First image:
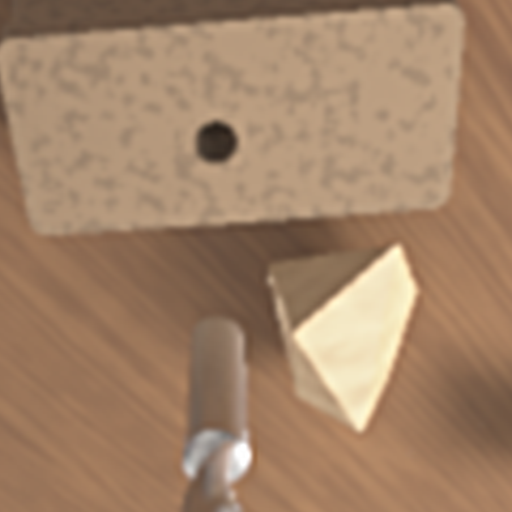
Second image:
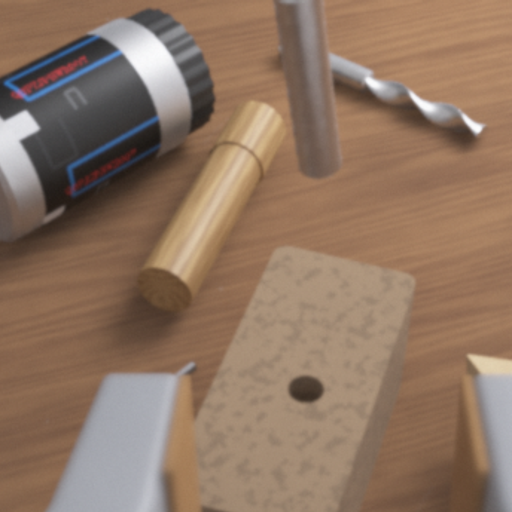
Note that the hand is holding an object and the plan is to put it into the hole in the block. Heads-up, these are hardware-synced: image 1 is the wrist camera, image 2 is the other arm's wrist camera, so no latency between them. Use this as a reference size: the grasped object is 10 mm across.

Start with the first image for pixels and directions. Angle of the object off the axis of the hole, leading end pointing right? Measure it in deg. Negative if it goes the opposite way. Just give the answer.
0
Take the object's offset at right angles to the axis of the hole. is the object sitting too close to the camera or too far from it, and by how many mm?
too far from the camera, 1.3 mm
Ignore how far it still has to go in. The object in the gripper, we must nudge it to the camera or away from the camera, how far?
To the camera, 1.3 mm.
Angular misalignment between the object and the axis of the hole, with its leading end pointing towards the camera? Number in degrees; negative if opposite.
-9
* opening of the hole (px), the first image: [216, 142]
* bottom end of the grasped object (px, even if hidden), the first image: [216, 340]
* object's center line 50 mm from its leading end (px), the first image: [215, 481]
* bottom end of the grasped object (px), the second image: [320, 168]
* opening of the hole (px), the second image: [305, 389]
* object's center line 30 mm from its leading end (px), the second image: [304, 50]
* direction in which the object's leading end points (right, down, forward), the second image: [0.11, 0.64, 0.77]
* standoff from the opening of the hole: 78.5 mm
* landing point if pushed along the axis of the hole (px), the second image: [310, 390]
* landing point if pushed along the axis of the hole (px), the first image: [215, 148]
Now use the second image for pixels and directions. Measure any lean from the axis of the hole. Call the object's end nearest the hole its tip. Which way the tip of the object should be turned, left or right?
It should be turned to the left.
